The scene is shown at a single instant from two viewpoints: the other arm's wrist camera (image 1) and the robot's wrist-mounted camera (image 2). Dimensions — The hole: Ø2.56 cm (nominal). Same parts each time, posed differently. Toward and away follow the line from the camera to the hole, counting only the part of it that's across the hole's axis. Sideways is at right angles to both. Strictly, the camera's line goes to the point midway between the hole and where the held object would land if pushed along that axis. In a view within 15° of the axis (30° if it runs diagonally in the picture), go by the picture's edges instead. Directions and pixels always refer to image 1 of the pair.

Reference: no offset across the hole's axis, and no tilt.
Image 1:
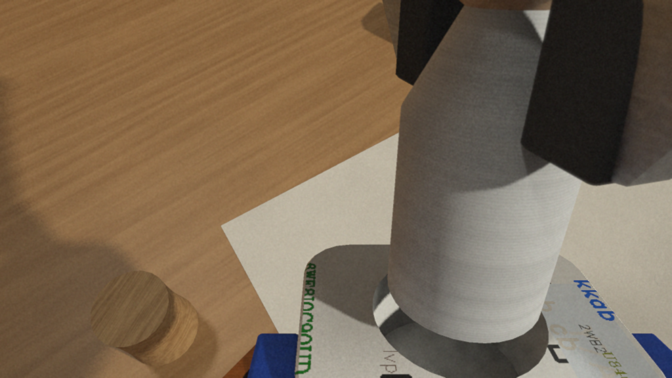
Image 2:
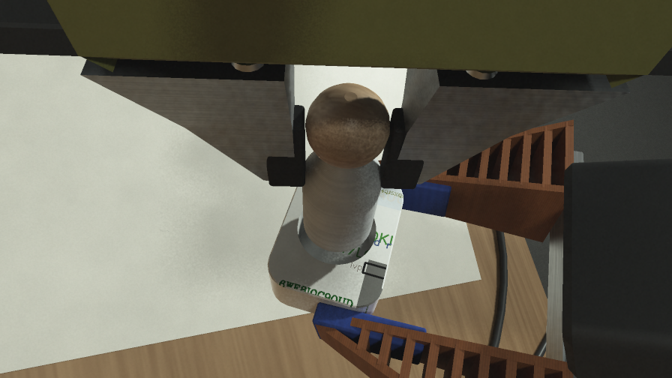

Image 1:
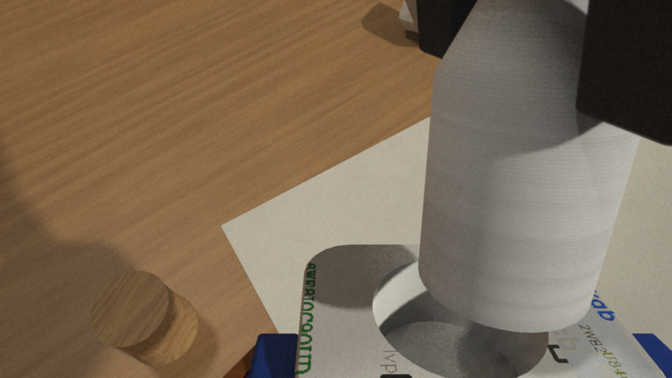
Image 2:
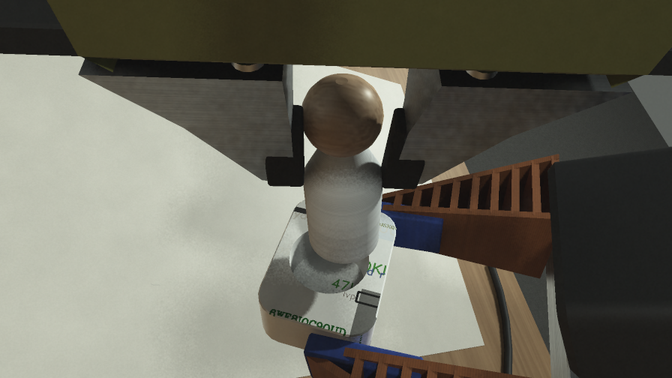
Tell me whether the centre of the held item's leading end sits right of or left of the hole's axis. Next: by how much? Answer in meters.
right, 0.005 m

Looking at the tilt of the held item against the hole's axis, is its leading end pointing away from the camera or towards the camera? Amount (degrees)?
towards, 3.0°
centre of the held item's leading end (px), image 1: [498, 277]
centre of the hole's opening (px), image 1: [456, 310]
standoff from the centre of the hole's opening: 0.009 m

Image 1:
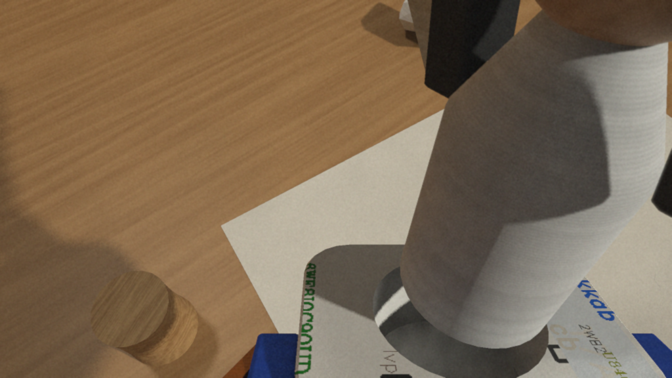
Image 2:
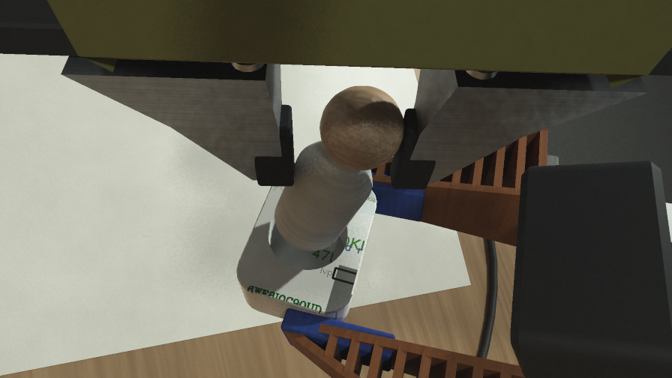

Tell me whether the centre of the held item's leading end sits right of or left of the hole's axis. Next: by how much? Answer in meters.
right, 0.001 m

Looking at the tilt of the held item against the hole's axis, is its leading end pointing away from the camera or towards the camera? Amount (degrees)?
away, 12.6°
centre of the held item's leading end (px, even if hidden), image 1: [472, 279]
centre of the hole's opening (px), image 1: [456, 310]
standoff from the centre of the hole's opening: 0.005 m

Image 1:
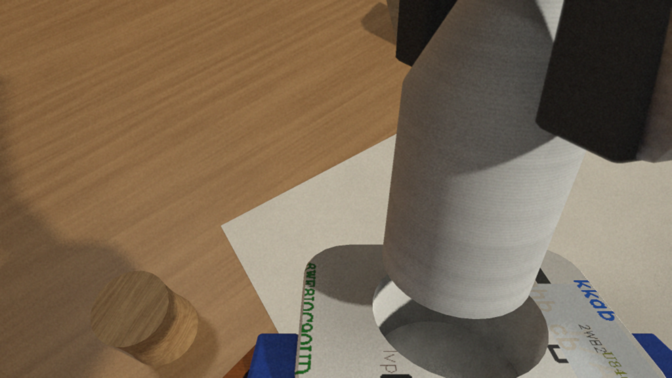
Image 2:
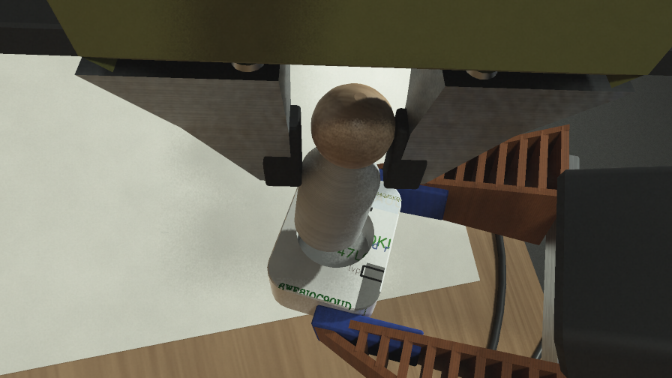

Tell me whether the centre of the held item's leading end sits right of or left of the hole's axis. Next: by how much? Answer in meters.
left, 0.002 m

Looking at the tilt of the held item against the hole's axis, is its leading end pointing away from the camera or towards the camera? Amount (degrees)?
away, 4.0°
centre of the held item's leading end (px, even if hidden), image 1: [454, 263]
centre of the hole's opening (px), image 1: [456, 310]
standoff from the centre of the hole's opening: 0.007 m
